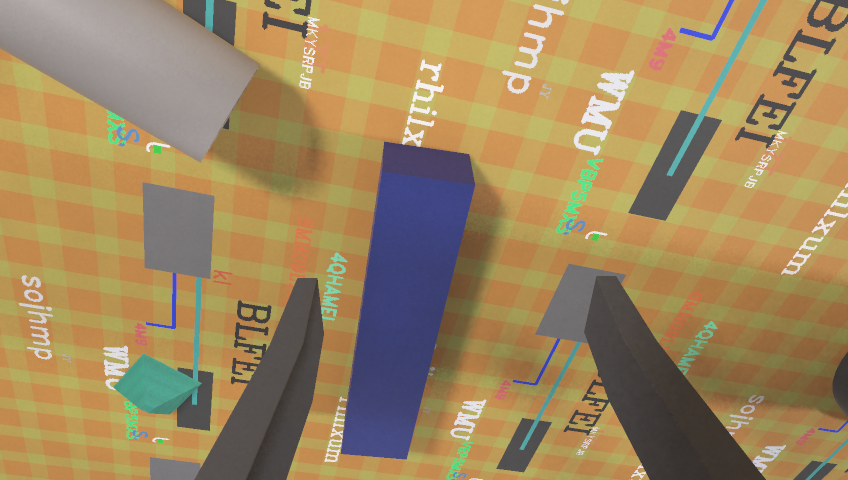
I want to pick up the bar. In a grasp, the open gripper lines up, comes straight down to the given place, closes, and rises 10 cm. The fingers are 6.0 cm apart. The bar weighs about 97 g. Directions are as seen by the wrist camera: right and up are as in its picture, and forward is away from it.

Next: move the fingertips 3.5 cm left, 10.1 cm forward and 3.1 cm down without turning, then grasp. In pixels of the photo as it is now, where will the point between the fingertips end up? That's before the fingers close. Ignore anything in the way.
(354, 355)

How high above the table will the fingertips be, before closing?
2.8 cm

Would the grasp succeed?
No.
